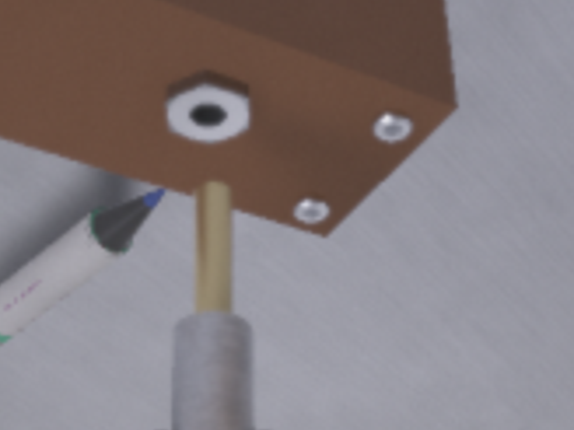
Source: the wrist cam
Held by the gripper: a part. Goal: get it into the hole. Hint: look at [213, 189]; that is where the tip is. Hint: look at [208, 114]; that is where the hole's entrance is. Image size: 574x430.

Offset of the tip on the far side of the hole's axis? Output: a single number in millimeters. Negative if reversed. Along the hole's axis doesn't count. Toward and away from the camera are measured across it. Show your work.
Tip at [213, 189], hole at [208, 114]
Gap along the axis ≈ 11.9 mm
Pushed straight in, it lands at [213, 104]
Its miss has a component of 10.9 px towards the camera
Scale that way ≈ 5.73 px/mm
Offset = 10.9 / 5.73 = 1.9 mm
Answer: -1.9
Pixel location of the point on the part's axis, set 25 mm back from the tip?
[212, 393]
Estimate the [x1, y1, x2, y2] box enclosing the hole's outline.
[189, 102, 227, 127]
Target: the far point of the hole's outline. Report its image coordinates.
[208, 127]
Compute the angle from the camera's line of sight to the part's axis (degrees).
53 deg
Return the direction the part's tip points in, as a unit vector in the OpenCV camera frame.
[-0.01, -0.85, 0.53]
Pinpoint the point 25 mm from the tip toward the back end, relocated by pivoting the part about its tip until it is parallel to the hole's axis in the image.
[212, 393]
